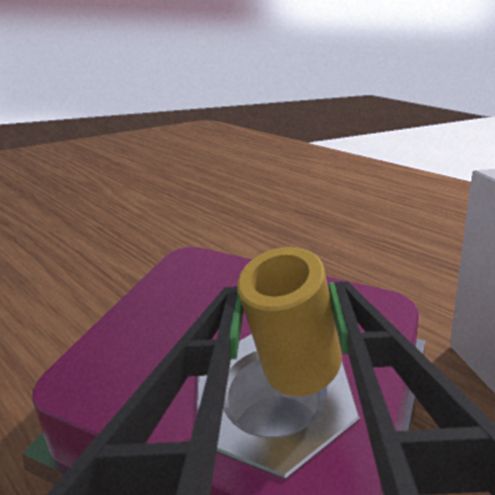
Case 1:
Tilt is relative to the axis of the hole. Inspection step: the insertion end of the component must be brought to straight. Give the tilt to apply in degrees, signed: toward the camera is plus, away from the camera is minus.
4°

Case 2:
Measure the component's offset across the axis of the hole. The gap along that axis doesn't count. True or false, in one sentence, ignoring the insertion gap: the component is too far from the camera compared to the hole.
True, it is too far from the camera.

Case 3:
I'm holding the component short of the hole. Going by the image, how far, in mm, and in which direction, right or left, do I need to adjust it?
6.9 mm, left

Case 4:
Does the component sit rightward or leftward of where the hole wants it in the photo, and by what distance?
Rightward, 6.9 mm

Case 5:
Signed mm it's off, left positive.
-6.9 mm

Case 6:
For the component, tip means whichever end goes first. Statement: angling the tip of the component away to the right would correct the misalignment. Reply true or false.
false
